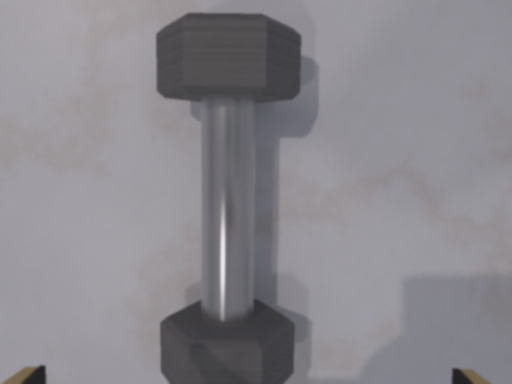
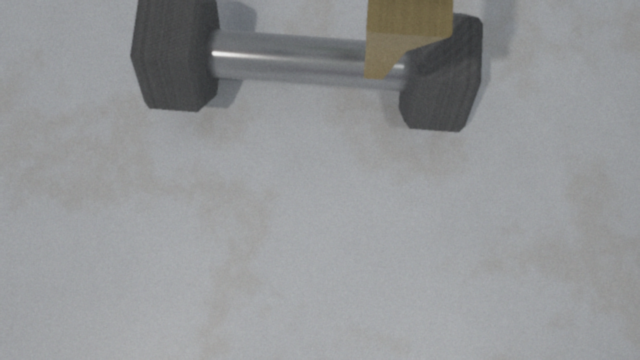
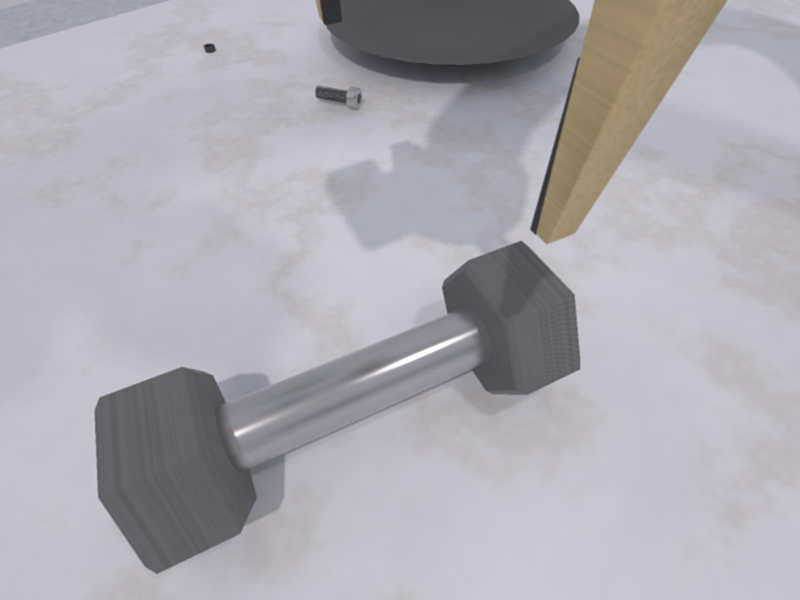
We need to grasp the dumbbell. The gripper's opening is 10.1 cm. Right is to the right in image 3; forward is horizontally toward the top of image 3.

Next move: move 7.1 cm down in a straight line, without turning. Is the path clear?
Yes
